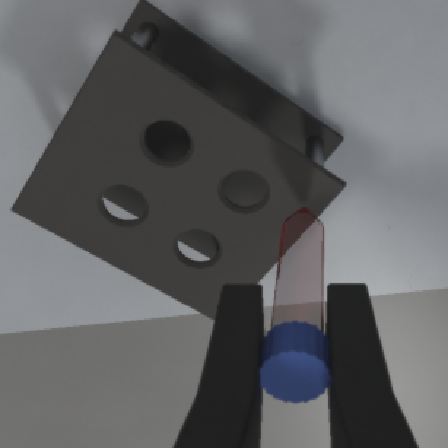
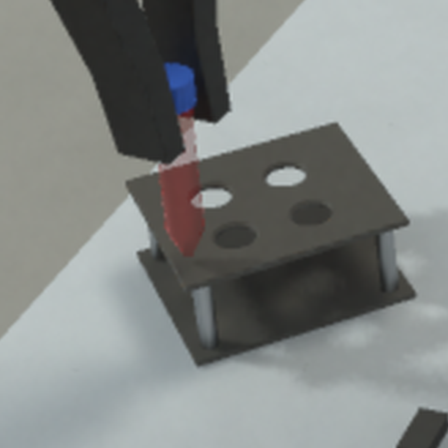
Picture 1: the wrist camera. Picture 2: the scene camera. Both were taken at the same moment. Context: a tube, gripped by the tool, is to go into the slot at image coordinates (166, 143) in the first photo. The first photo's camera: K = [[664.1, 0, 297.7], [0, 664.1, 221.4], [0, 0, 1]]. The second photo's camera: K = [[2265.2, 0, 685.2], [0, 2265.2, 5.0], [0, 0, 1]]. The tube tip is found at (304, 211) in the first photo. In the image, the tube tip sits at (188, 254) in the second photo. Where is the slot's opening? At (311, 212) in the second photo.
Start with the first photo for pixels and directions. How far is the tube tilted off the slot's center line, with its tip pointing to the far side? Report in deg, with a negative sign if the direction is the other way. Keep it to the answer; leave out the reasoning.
1.8
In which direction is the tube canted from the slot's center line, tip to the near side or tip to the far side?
far side
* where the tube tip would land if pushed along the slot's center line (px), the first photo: (304, 207)
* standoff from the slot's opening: 1.8 mm
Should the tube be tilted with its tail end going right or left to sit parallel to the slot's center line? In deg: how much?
right, 0.8°
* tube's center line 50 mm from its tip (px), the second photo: (169, 91)
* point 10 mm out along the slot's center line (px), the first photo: (157, 164)
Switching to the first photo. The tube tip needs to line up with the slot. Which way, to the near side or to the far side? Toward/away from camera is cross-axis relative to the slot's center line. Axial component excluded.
near side
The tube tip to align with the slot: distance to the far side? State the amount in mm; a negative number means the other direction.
-8.8
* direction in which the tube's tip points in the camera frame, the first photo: [0.04, -0.53, 0.85]
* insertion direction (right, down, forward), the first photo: [0.03, -0.56, 0.83]
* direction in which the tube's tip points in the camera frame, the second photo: [-0.02, 0.86, 0.51]
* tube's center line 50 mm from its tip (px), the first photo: (295, 359)
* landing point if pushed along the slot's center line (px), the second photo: (189, 260)
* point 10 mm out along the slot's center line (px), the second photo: (308, 181)
